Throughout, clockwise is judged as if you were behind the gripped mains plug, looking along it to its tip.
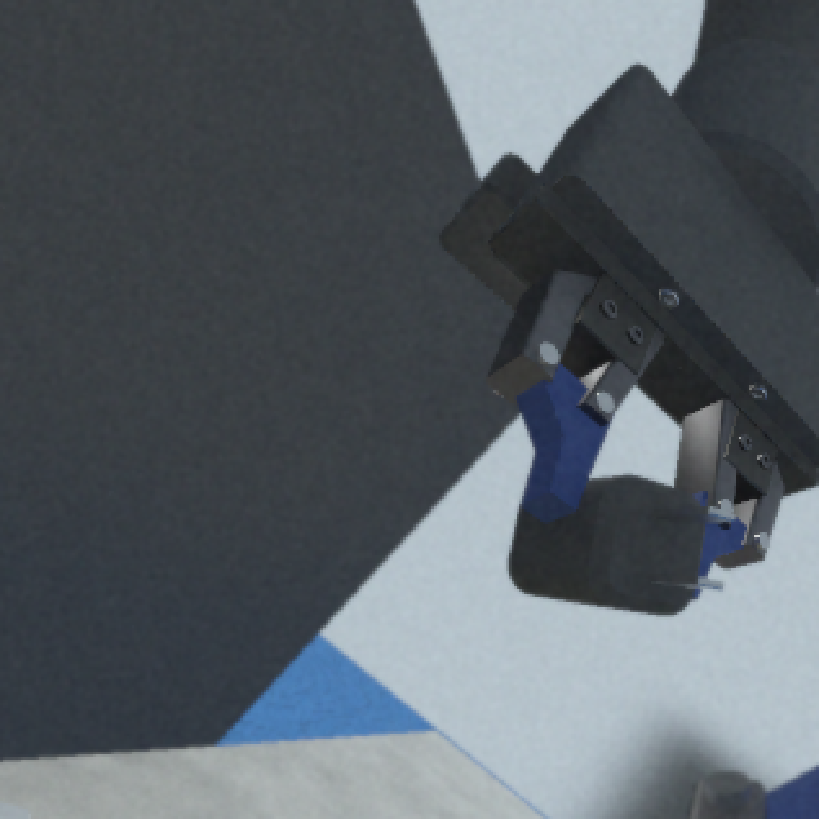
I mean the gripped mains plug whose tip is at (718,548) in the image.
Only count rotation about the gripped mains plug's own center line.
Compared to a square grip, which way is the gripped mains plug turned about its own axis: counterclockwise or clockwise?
Clockwise
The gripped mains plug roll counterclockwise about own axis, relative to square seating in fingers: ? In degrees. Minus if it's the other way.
-20
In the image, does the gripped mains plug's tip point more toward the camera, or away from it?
Toward
